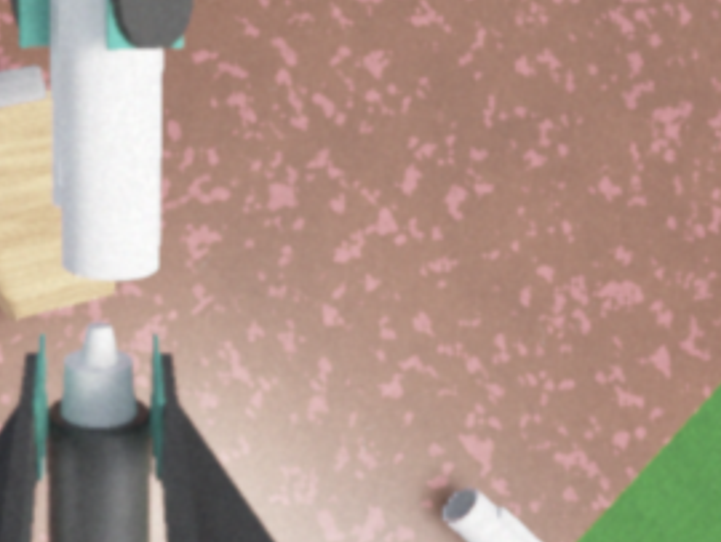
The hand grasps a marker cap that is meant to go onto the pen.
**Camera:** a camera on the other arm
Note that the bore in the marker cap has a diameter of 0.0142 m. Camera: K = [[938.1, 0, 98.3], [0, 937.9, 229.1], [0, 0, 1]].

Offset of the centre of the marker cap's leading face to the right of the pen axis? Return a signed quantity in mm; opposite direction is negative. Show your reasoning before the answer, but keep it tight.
Leading end at [109, 266], pen at [98, 325]
Gap along the axis ≈ 10.1 mm
Pushed straight on, it lands at [109, 320]
Its miss has a component of 10.7 px to the right
Scale that way ≈ 5.62 px/mm
Offset = 10.7 / 5.62 = 1.9 mm
Final answer: 1.9
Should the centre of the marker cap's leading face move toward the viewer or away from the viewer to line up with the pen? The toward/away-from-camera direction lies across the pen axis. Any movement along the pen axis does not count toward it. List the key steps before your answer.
Leading end at [109, 266], pen at [98, 325]
Gap along the axis ≈ 10.1 mm
Pushed straight on, it lands at [109, 320]
Its miss has a component of 5.2 px away from the viewer
Scale that way ≈ 1.86 px/mm
Offset = 5.2 / 1.86 = 2.8 mm
Final answer: Toward
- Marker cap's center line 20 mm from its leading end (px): [110, 154]
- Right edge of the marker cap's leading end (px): [157, 266]
